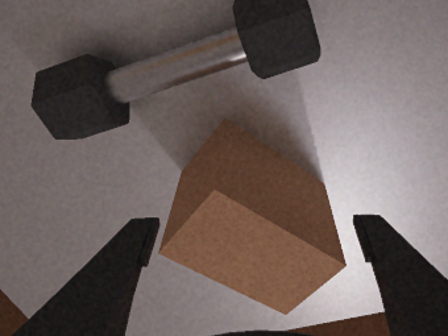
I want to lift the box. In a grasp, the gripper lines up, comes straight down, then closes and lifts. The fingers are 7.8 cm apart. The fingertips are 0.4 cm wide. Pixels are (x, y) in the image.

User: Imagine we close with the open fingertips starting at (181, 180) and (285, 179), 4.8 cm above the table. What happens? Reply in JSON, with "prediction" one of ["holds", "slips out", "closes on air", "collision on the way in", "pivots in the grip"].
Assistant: {"prediction": "slips out"}
